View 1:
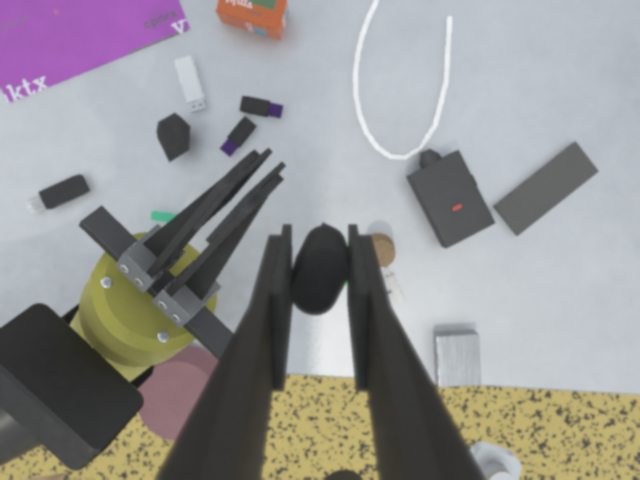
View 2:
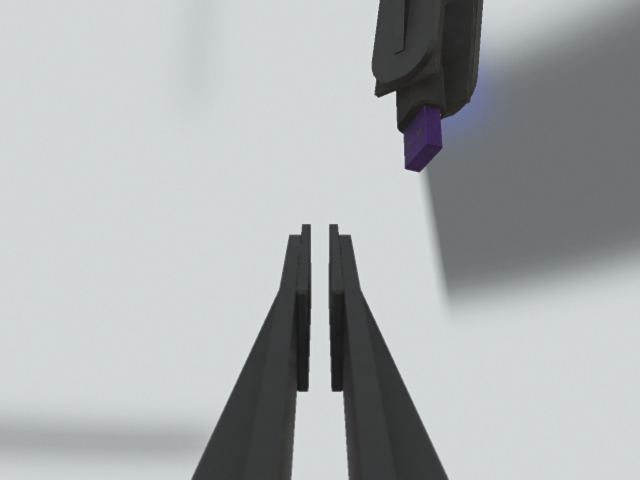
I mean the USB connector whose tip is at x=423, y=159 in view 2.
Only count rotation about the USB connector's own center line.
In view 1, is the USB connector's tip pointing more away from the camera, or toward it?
away
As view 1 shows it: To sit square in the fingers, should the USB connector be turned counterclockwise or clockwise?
counterclockwise
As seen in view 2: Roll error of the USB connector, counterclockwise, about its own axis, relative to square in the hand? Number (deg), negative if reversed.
26
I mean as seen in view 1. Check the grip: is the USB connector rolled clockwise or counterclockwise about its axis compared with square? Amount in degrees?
26° clockwise
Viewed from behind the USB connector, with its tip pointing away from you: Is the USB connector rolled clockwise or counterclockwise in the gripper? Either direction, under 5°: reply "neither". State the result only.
clockwise
